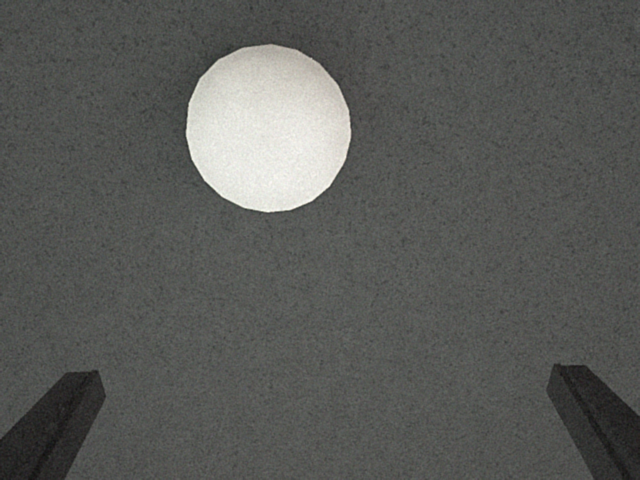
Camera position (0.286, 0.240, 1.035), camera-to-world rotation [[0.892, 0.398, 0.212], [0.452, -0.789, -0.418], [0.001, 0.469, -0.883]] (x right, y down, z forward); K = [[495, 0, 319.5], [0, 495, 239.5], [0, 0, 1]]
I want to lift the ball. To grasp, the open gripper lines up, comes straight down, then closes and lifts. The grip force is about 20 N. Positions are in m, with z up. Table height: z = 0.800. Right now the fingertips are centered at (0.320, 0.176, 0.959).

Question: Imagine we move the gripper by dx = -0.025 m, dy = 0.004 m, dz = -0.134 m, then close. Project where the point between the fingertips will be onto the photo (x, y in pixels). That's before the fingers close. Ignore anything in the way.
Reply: (273, 130)

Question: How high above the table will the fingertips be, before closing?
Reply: 0.025 m

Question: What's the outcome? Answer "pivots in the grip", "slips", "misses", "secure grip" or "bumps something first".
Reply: secure grip

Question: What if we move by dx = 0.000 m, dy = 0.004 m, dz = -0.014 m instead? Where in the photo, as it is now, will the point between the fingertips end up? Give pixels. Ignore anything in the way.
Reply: (333, 323)

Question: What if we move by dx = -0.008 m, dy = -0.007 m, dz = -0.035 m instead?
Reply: (286, 294)
